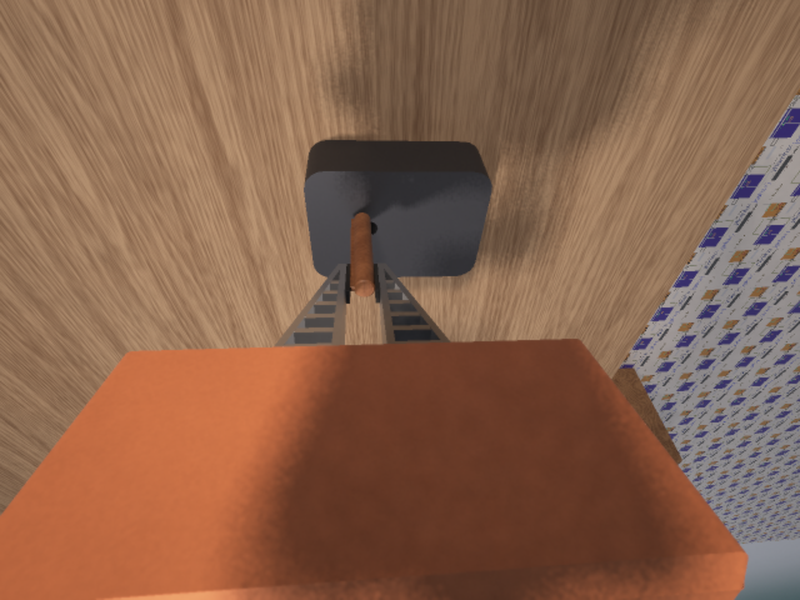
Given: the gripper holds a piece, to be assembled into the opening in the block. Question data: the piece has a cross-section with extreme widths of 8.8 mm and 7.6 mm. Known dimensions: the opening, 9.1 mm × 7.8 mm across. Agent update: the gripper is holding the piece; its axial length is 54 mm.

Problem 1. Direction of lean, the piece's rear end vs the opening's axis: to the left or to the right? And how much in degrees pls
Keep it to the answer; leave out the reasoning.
0°
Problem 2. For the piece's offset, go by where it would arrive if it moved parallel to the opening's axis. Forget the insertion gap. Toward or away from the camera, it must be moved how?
Away from the camera
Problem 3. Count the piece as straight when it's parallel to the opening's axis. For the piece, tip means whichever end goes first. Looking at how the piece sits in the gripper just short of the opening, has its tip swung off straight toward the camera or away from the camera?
Its tip has swung 9° away from the camera.
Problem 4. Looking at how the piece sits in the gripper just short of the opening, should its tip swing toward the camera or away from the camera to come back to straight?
Its tip should swing 9° toward the camera.
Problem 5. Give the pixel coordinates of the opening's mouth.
(369, 228)
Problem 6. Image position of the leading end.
(362, 219)
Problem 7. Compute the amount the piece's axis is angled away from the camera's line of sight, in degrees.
27
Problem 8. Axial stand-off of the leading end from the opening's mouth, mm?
3 mm
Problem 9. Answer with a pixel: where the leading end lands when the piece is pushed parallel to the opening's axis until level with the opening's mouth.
(362, 216)
